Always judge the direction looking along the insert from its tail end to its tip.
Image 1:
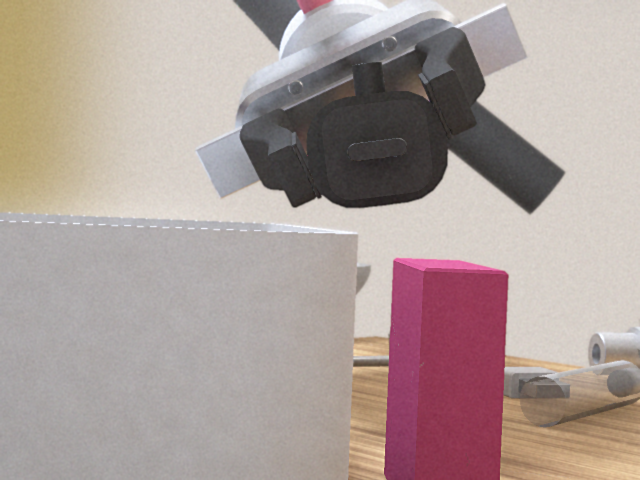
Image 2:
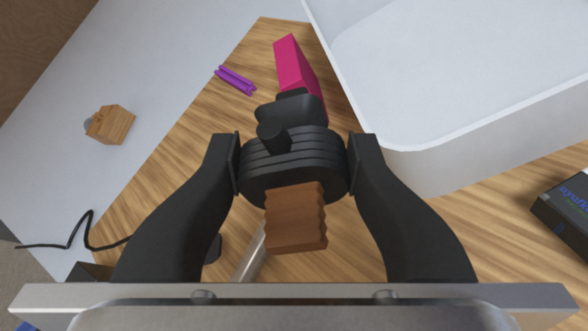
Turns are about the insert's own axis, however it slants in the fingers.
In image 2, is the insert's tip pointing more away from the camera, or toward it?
away
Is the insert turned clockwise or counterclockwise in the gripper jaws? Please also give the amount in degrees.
17 degrees counterclockwise
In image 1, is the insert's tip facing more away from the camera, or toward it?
toward
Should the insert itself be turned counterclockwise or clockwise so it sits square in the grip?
clockwise
